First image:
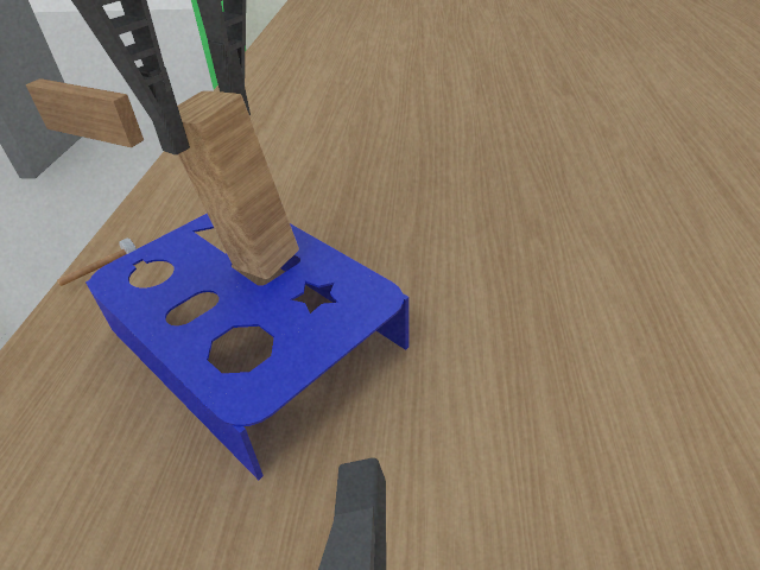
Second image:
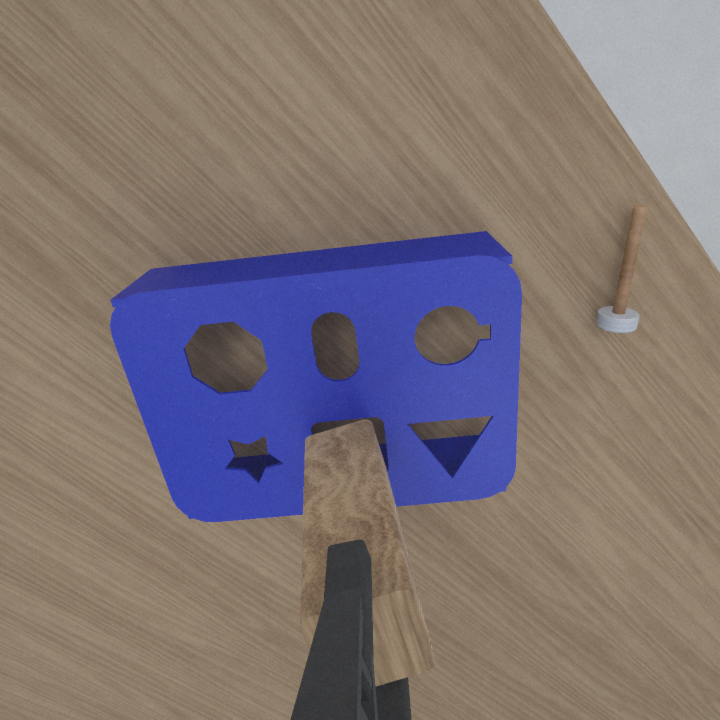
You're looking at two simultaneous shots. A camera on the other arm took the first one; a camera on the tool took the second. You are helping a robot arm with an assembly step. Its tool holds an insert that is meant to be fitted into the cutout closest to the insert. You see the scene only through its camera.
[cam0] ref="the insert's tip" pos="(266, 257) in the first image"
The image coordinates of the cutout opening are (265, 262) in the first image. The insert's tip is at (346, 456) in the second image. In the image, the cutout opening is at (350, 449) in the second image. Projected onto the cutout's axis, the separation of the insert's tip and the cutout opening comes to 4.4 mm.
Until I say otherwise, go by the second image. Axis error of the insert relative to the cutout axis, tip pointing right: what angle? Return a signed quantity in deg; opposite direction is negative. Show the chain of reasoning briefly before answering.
Tip at (346, 456)
30 mm back along its center line: (351, 499)
If it were straight, that would be at (344, 506)
The difference has a component of 6.7 px right
At about 2.69 px/mm, that's 6.7 / 2.69 = 2.5 mm
Its back end leans asin(2.5 / 30) = 5° that way, so its tip points left
Final answer: -5
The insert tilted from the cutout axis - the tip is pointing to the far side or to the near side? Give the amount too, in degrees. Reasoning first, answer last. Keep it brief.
If it were straight, the insert would be seen about 38° from end-on
It's seen about 31° from end-on
Its back end leans 38 - 31 = 7° to the near side, so its tip points to the far side
Final answer: 7° to the far side
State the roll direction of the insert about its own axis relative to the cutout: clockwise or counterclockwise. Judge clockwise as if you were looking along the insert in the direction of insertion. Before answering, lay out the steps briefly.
Across its tip, its midline runs from (313, 466) to (379, 446)
Matched to the cutout, that would run from (312, 461) to (380, 451)
So it's rolled about 9° counterclockwise
Final answer: Counterclockwise
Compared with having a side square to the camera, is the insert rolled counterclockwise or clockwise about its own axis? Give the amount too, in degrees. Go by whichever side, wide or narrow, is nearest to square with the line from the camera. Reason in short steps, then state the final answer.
Across its tip, its midline runs from (313, 466) to (379, 446)
Square to the camera, that would run from (312, 461) to (380, 452)
So it's rolled about 10° counterclockwise
Final answer: 10° counterclockwise
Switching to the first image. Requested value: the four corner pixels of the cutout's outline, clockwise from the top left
(227, 264), (270, 239), (303, 260), (260, 287)
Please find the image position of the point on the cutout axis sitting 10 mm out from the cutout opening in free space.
(262, 248)
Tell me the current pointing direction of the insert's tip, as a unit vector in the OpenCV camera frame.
[0.19, 0.72, 0.66]
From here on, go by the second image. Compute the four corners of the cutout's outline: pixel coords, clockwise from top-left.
(309, 423), (383, 416), (389, 474), (320, 480)
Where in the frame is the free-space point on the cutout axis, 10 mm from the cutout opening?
(350, 464)
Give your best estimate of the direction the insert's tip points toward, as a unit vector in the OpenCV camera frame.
[-0.09, -0.34, 0.94]
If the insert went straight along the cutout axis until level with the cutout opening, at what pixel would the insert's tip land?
(346, 450)
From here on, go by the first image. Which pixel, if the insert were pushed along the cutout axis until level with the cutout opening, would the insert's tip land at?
(267, 263)
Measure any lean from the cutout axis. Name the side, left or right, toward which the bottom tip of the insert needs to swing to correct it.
left
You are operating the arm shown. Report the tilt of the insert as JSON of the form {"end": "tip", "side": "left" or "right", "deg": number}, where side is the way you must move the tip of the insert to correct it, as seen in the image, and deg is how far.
{"end": "tip", "side": "left", "deg": 8}
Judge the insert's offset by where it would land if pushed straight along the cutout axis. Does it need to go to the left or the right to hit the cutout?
left
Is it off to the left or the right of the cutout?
right
